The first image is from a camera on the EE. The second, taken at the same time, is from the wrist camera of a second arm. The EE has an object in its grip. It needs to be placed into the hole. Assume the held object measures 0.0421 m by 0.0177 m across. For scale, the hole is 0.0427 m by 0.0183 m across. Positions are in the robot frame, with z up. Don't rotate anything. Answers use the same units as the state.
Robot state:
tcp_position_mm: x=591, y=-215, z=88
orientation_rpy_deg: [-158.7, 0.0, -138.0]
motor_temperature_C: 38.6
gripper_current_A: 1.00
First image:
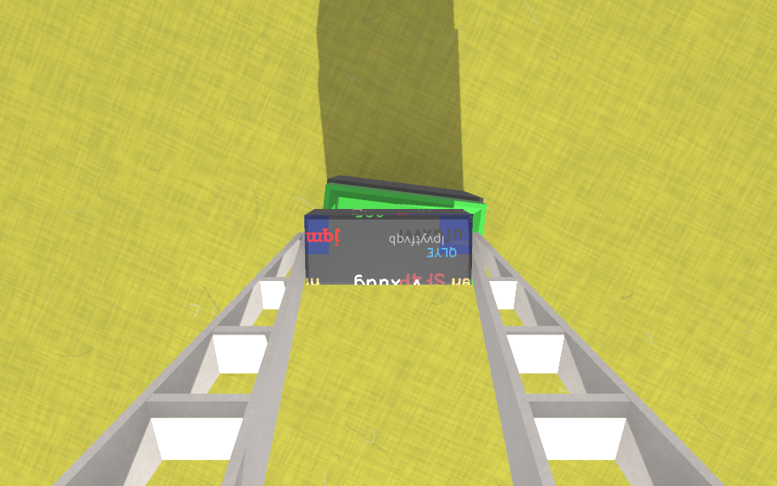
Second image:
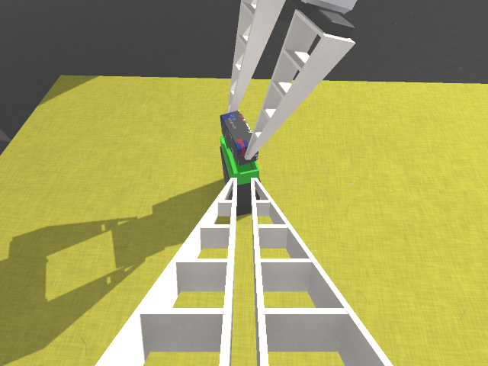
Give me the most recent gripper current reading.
1.00 A
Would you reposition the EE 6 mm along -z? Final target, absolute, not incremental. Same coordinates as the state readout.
x=591, y=-215, z=82
